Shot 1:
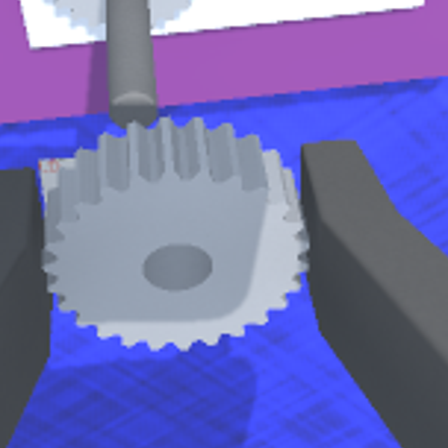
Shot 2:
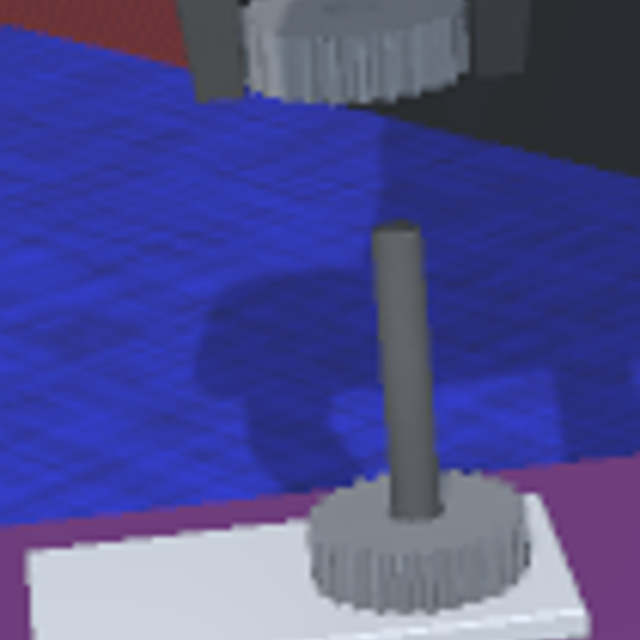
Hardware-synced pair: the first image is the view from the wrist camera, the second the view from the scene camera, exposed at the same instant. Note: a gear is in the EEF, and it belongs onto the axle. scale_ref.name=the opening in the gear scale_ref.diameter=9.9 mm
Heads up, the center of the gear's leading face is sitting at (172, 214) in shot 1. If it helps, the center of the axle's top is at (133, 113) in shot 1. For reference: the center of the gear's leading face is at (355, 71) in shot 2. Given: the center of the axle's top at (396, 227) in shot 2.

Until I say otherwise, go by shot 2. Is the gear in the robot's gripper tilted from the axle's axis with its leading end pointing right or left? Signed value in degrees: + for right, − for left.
0
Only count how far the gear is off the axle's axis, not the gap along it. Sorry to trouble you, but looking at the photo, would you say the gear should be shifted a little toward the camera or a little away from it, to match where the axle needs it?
away
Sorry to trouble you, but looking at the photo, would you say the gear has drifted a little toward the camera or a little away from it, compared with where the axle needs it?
toward
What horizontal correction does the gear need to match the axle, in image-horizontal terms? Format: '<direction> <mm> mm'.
right 5 mm
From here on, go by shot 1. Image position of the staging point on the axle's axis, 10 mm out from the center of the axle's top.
(136, 152)
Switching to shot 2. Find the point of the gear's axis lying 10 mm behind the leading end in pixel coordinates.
(351, 12)
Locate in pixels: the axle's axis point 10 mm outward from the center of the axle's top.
(392, 170)
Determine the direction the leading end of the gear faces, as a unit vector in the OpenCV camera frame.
[0.06, 0.96, 0.28]
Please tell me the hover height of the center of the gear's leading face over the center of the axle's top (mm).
29 mm
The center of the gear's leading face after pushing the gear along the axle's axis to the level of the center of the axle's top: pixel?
(367, 237)
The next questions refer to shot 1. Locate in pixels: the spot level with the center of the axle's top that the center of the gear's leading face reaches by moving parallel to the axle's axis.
(161, 94)
